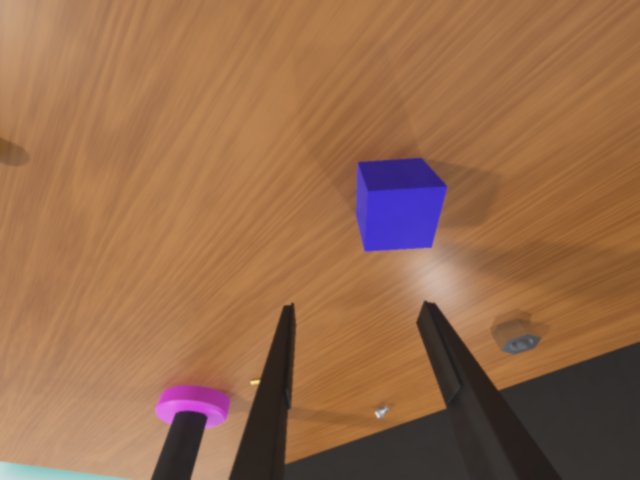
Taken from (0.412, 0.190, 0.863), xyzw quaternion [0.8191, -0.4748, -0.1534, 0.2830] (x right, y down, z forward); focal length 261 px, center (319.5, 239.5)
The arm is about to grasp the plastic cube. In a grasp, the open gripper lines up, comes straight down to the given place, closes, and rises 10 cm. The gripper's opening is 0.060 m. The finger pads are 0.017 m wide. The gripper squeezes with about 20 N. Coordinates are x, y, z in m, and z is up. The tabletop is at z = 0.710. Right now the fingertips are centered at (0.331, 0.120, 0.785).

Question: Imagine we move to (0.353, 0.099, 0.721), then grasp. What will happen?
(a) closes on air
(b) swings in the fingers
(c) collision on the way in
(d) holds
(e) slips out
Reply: d

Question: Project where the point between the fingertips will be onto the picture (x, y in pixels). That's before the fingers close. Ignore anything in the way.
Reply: (390, 224)
